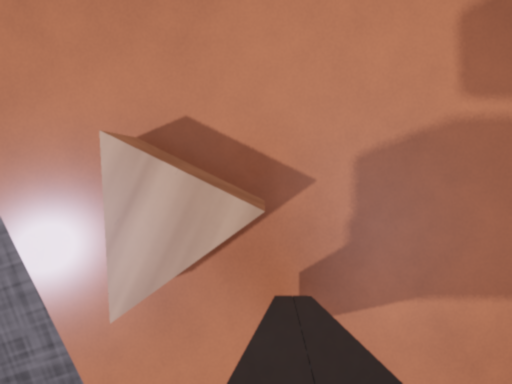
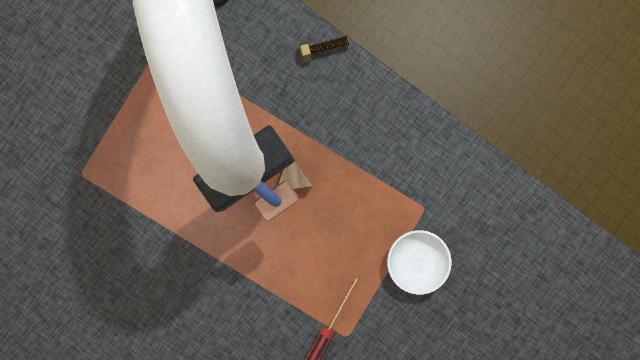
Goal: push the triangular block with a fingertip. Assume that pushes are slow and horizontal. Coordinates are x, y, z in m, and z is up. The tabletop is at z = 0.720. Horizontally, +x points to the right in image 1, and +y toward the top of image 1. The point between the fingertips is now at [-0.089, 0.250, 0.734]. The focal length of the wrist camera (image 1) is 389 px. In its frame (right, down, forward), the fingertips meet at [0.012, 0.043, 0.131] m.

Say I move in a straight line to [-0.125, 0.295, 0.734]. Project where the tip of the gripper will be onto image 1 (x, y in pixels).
[185, 184]

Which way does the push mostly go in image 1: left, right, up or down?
up

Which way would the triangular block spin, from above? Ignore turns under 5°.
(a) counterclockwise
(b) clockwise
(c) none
a

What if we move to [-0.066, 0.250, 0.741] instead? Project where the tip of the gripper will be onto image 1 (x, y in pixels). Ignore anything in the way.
[366, 327]
